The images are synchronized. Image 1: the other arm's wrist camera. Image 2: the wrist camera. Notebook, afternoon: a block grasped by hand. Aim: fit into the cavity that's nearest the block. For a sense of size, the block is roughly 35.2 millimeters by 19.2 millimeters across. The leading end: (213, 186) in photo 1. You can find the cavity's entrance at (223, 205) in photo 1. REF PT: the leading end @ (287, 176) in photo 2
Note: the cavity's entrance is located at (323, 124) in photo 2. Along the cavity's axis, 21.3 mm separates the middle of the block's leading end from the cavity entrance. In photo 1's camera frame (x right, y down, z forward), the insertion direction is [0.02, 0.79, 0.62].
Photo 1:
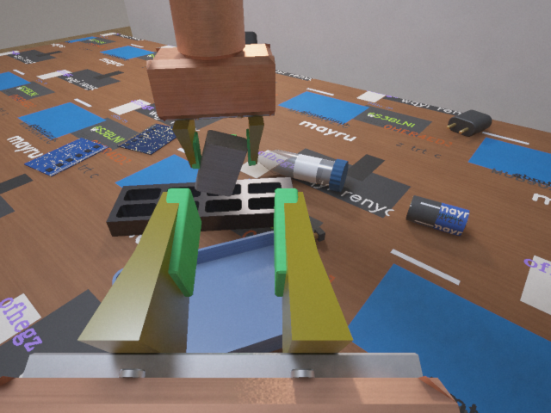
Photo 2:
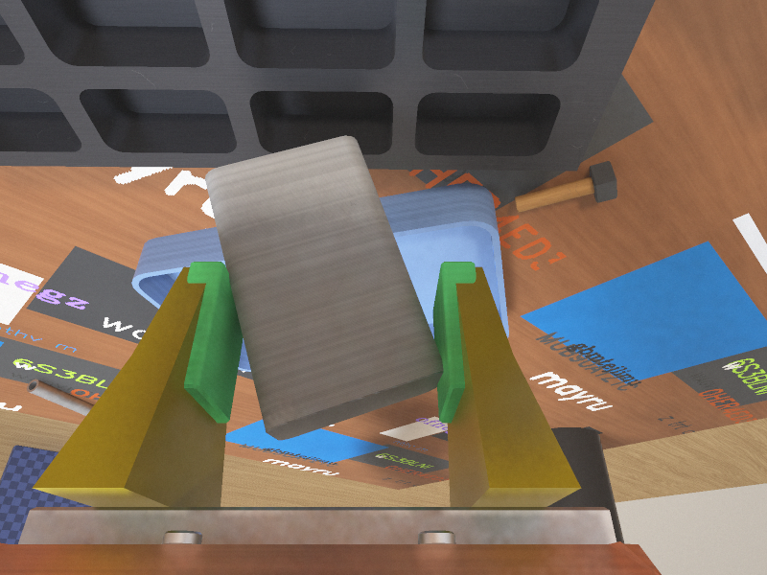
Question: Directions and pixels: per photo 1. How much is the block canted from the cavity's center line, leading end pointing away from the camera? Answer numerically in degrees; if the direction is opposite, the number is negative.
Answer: 13
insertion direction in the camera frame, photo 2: [0.00, -0.84, 0.54]
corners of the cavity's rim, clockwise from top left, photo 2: (246, 90), (393, 92), (391, 155), (262, 153)
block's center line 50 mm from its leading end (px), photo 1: (225, 146)
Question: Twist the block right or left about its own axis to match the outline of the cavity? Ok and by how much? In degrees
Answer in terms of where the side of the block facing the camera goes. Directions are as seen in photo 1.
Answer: left, 1°
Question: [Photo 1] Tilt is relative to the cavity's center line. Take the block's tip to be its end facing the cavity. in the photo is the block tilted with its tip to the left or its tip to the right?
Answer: left
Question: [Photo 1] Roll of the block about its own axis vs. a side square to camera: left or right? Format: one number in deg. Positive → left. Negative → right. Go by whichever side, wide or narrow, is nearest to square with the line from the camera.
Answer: -9
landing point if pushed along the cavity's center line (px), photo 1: (216, 204)
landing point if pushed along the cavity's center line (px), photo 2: (295, 117)
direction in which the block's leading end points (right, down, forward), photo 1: [-0.32, 0.65, 0.70]
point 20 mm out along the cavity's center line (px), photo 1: (221, 188)
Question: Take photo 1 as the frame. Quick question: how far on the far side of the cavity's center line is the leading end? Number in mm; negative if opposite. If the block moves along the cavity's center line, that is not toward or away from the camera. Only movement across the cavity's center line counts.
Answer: 3
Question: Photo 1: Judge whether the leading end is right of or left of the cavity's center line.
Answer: left
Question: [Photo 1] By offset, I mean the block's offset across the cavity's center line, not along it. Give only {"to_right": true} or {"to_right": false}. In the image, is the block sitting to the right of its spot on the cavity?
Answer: {"to_right": false}
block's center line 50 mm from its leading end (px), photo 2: (349, 374)
